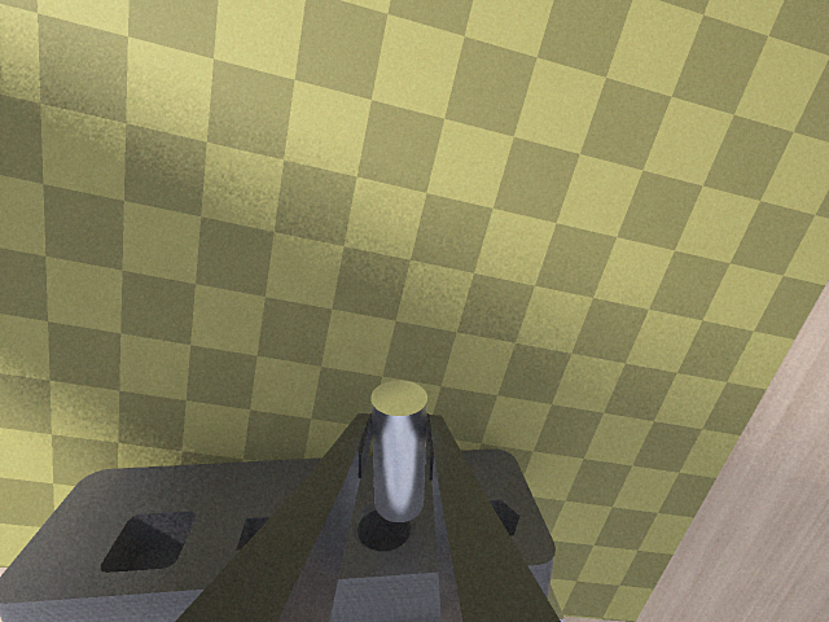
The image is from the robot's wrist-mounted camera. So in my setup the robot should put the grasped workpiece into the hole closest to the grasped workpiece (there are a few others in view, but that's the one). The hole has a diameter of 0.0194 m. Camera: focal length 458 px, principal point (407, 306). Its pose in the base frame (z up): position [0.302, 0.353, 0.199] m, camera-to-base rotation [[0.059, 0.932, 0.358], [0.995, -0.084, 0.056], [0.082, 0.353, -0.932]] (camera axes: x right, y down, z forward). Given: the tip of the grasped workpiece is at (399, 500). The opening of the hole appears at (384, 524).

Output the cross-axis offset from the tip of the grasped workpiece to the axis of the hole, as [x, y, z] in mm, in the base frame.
[-0.3, -5.5, -1.0]
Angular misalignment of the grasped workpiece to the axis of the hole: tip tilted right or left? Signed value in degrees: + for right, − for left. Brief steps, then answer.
Tip at (399, 500)
30 mm back along its center line: (399, 436)
If it were straight, that would be at (398, 429)
The difference has a component of 0.2 px right
At about 3.07 px/mm, that's 0.2 / 3.07 = 0.1 mm
Its rear end leans asin(0.1 / 30) = 0° that way
So: 0
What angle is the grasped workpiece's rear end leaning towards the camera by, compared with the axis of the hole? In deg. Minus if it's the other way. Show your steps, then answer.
Tip at (399, 500)
30 mm back along its center line: (399, 436)
If it were straight, that would be at (398, 429)
The difference has a component of 6.4 px towards the camera
At about 1.88 px/mm, that's 6.4 / 1.88 = 3.4 mm
Its rear end leans asin(3.4 / 30) = 7° that way, so its tip points away from the camera
So: +7
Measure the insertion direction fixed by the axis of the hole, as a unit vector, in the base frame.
[1.00, -0.06, 0.00]
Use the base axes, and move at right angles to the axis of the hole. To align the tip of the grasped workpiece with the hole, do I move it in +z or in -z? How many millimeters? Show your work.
Move right ≈ -5.5 mm, along [0.06, 1.00, 0.04]
Move away from the camera ≈ 0.8 mm, along [0.00, 0.04, -1.00]
z: -5.5 × 0.04 + 0.8 × -1.0 = -1.0 mm
So: 1.0 mm -z
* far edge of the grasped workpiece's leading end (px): (398, 481)
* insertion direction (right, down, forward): [0.00, 0.94, 0.35]
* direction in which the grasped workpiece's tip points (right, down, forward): [-0.01, 0.89, 0.46]
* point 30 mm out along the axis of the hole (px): (382, 456)
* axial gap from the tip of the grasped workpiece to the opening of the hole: 11.5 mm
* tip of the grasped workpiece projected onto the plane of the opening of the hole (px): (399, 525)
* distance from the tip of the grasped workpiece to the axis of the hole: 5.6 mm
